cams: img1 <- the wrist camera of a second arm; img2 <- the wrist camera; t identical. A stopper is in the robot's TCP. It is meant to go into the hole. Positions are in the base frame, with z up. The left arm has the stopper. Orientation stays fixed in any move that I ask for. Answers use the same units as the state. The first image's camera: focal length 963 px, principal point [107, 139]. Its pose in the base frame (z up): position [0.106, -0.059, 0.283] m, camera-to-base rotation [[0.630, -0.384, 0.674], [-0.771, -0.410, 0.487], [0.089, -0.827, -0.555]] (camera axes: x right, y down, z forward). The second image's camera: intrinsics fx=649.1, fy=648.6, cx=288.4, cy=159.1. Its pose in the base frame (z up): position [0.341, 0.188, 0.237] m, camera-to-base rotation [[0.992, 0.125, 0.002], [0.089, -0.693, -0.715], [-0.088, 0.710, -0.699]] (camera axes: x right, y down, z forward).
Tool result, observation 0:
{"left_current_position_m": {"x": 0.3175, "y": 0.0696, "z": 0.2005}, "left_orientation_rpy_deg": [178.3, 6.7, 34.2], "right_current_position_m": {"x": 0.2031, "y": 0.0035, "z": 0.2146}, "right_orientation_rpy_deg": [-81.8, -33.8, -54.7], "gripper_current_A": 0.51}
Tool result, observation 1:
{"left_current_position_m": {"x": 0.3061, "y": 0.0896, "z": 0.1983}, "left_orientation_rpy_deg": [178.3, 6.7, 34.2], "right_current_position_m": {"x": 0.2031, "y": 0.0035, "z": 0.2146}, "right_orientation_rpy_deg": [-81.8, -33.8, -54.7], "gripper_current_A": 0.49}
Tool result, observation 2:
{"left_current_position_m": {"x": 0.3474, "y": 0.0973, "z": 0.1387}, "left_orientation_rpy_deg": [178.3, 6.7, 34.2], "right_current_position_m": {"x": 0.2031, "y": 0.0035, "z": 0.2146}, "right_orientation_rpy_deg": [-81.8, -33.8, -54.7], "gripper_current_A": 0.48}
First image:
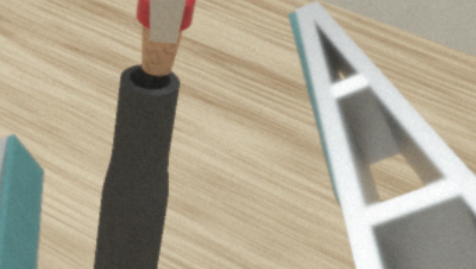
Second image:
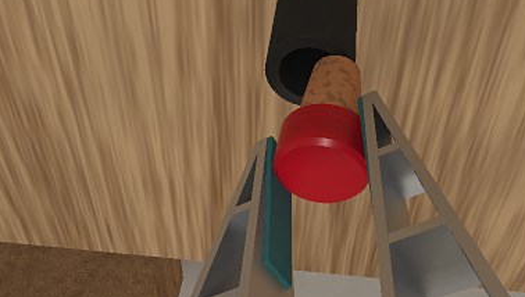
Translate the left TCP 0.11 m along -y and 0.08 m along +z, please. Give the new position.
{"x": 0.3474, "y": -0.0127, "z": 0.2187}
